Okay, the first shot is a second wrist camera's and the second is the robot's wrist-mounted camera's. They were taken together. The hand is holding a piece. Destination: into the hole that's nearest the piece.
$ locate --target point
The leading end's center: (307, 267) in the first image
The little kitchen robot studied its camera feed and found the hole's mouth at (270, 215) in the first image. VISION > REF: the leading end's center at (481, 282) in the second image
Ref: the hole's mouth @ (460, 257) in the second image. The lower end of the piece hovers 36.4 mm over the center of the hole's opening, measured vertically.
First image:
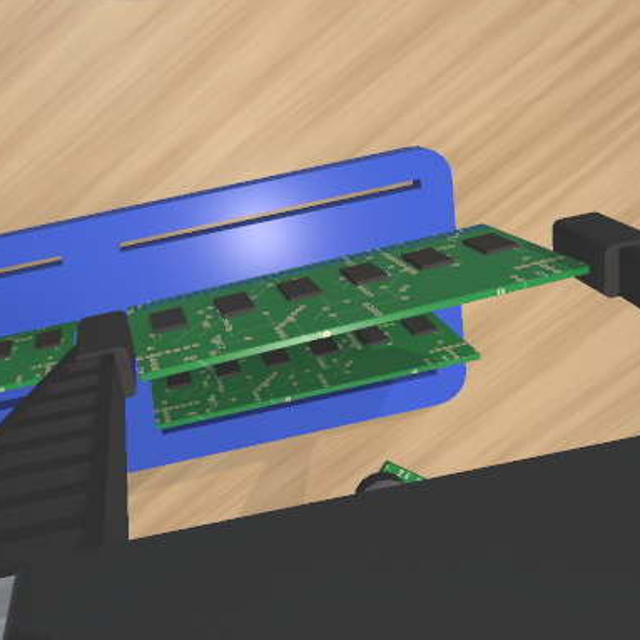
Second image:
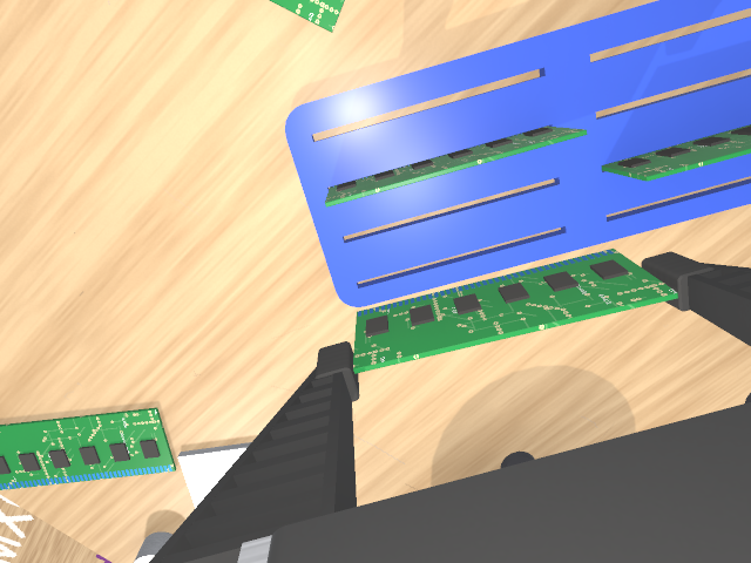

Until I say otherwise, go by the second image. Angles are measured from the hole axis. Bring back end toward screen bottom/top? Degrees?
Toward screen top, 3°
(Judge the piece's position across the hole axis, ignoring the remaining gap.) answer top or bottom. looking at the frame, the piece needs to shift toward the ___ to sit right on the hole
bottom
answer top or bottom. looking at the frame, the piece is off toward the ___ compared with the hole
top
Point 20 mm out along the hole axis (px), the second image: (471, 274)
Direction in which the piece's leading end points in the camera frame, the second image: [0.00, -0.39, 0.92]
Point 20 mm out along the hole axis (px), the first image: (288, 236)
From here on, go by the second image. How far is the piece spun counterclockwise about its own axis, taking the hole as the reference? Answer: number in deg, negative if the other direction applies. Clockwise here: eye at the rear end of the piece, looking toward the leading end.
0
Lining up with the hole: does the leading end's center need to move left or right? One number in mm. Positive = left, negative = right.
-0.7
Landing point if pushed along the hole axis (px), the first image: (271, 224)
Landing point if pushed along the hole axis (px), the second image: (459, 251)
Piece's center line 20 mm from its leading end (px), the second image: (496, 309)
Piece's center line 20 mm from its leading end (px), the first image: (339, 295)
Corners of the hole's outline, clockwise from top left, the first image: (121, 242), (417, 179), (418, 189), (123, 252)
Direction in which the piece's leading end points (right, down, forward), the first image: [-0.12, -0.24, 0.96]
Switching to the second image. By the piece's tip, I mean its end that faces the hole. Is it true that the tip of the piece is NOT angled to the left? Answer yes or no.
yes
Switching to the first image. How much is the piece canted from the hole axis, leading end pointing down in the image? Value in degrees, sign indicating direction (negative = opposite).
3
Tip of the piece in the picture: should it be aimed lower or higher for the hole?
higher
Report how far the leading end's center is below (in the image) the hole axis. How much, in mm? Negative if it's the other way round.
2.6
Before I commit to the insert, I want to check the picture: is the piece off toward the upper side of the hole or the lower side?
It's off toward the lower side in the picture.
